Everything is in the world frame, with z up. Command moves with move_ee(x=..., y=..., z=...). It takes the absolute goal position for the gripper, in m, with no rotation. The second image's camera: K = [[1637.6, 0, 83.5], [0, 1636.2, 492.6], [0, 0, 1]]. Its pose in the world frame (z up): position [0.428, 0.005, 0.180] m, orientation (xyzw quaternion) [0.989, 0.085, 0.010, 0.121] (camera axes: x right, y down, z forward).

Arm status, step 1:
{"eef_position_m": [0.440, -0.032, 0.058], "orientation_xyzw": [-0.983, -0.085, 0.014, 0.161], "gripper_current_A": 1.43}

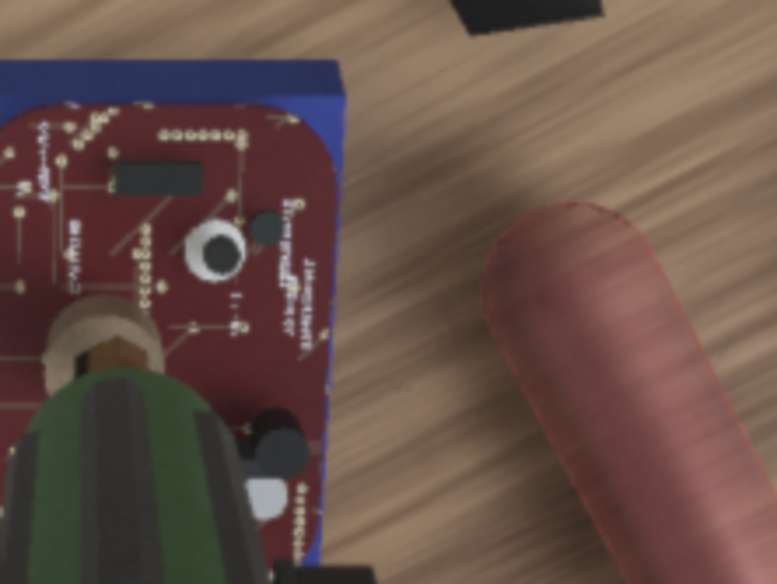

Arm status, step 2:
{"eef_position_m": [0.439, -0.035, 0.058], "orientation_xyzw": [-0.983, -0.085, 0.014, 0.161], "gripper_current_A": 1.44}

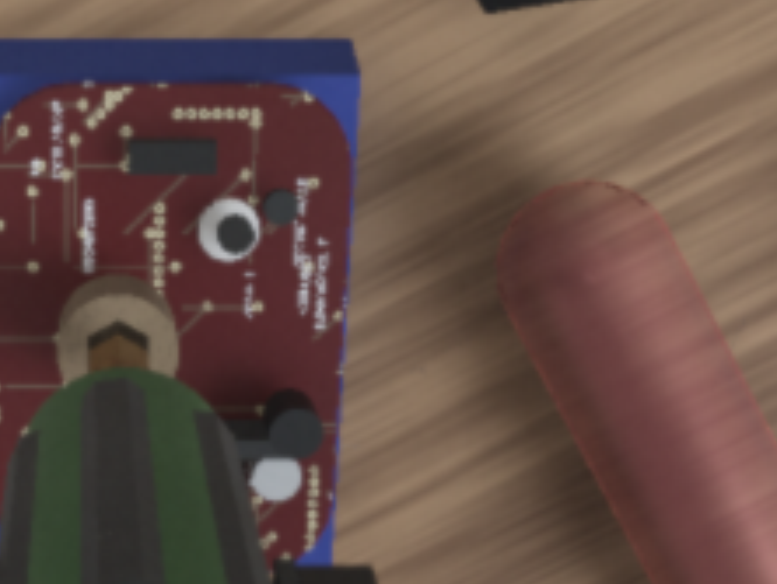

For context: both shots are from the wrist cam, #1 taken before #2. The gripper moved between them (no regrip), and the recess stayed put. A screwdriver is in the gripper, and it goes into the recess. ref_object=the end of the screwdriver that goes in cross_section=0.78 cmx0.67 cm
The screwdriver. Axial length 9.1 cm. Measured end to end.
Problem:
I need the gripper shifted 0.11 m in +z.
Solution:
move_ee(x=0.439, y=-0.035, z=0.168)
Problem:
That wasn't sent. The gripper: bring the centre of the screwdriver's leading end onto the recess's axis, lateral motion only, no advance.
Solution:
move_ee(x=0.439, y=-0.035, z=0.058)
